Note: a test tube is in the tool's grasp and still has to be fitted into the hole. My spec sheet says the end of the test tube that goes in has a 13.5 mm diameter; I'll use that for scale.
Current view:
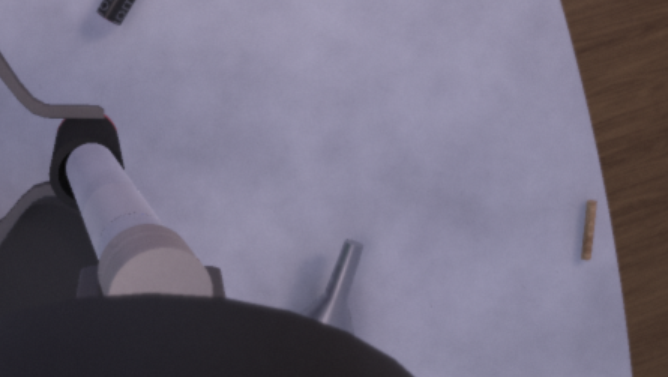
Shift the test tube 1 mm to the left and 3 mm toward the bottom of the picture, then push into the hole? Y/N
No. Tilt the test tube's tail end 6° to the left, pivoting on its leading end. Then make that move, and slide it straight in.
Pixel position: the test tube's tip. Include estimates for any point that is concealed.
(90, 167)
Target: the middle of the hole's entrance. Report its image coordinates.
(87, 175)
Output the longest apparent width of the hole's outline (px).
58 px
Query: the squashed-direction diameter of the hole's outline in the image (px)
56 px
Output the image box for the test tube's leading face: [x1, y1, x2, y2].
[68, 144, 113, 189]
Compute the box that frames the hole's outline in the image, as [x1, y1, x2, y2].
[58, 146, 115, 202]
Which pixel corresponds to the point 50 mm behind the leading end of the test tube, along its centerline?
(119, 221)
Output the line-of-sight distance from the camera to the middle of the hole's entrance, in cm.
20.3 cm
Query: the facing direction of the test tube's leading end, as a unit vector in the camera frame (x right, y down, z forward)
[-0.23, -0.12, 0.97]
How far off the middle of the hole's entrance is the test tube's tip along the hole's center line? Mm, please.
Hard to tell from nearly end-on: probably 0 to 18 mm. A look from the side would help.
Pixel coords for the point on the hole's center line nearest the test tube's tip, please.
(87, 177)
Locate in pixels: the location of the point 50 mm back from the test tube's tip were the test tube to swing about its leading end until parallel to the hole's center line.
(92, 227)
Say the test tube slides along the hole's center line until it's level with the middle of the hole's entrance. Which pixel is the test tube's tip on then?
(90, 165)
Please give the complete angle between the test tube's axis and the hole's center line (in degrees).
7°
